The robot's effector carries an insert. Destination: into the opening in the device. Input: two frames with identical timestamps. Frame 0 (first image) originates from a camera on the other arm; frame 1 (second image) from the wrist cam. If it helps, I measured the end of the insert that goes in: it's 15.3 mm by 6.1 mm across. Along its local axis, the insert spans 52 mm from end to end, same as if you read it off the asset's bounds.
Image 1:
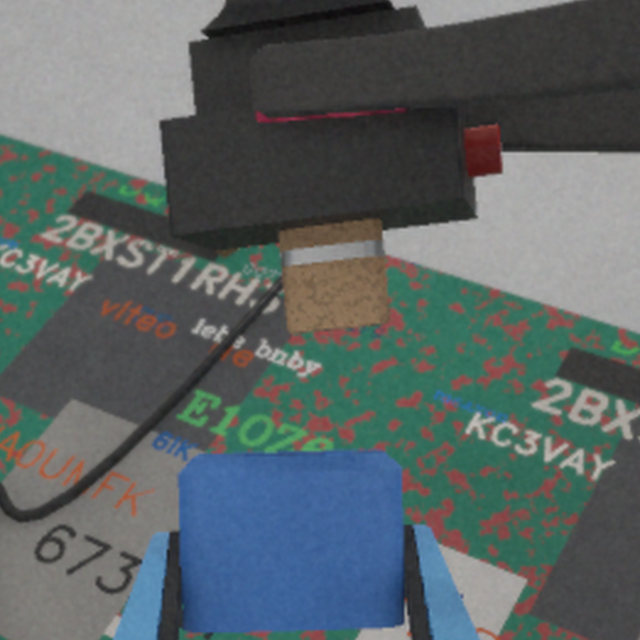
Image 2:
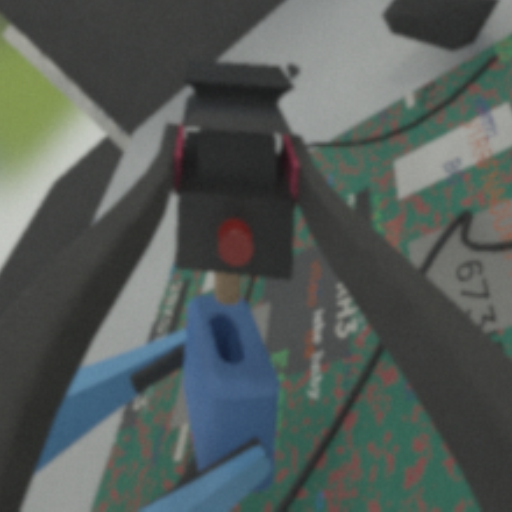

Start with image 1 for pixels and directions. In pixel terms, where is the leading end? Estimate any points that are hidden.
[338, 328]
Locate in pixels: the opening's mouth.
[296, 453]
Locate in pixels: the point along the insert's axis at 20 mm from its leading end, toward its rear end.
[326, 191]
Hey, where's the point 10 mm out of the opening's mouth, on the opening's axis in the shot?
[294, 386]
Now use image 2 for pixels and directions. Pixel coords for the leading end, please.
[226, 285]
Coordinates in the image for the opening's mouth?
[226, 336]
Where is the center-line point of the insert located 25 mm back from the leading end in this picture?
[231, 183]
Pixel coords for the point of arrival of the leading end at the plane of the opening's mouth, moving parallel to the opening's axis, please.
[222, 358]
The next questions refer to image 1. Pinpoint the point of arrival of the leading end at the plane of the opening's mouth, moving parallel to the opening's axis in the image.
[342, 453]
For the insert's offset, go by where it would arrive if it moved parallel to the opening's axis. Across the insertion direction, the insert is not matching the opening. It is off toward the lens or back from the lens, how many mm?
Toward the lens, 2.7 mm.
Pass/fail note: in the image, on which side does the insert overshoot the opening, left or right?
Right
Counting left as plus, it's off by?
-6.8 mm
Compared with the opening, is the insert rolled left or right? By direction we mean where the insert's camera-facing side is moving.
Left
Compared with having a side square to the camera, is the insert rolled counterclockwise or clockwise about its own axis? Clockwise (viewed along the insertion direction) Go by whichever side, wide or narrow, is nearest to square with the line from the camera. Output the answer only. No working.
Clockwise
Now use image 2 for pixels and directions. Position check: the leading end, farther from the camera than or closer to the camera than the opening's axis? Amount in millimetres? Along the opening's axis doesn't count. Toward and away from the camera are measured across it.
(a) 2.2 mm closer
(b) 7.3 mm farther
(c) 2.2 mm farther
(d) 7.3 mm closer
d
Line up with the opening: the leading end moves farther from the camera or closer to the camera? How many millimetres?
7.3 mm farther
